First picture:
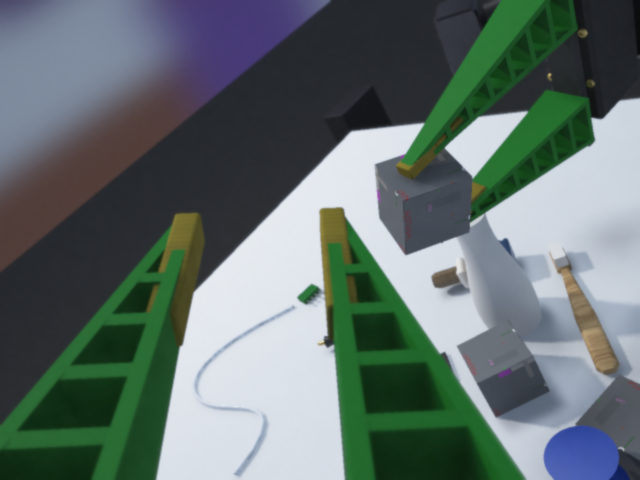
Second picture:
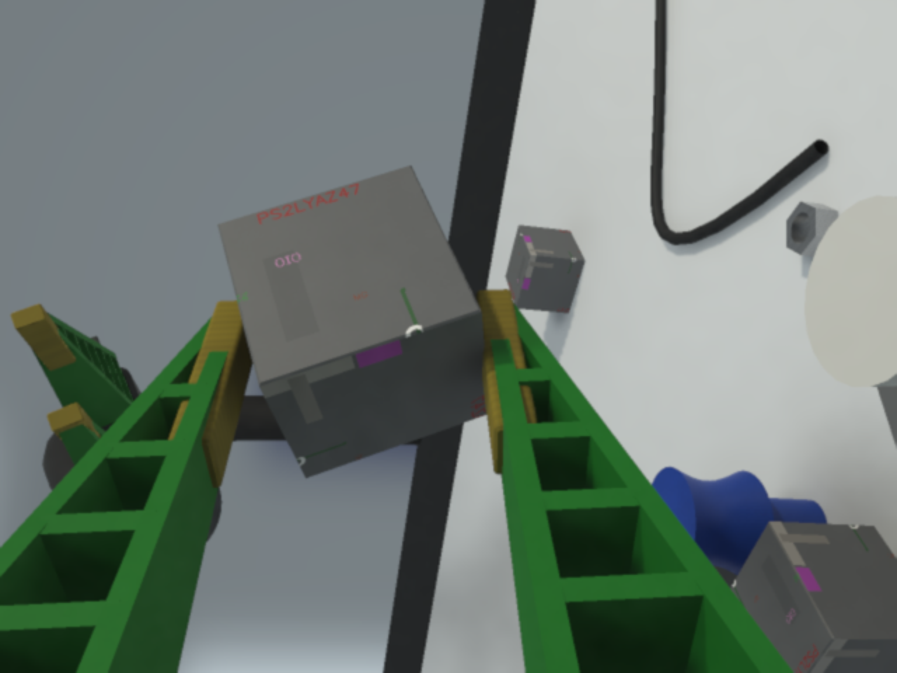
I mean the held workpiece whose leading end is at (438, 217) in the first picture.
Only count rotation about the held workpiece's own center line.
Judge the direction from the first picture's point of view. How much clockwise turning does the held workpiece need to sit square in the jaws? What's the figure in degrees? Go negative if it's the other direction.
-17
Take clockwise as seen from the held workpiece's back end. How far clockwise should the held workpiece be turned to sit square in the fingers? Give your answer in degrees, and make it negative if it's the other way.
+17
